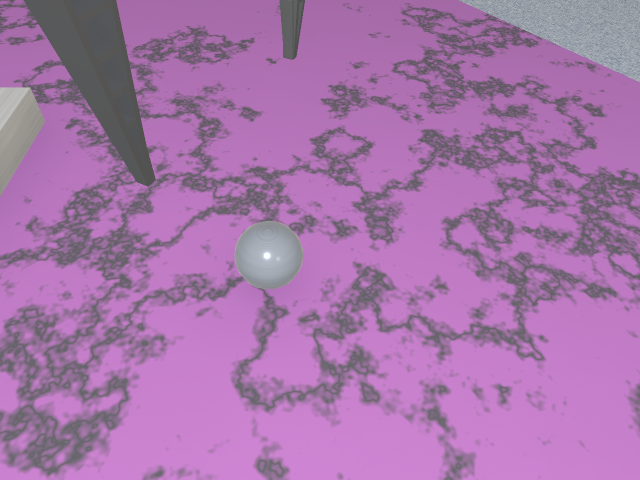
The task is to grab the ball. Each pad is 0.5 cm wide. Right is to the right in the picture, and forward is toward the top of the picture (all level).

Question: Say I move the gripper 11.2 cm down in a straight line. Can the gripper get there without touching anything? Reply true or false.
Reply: false
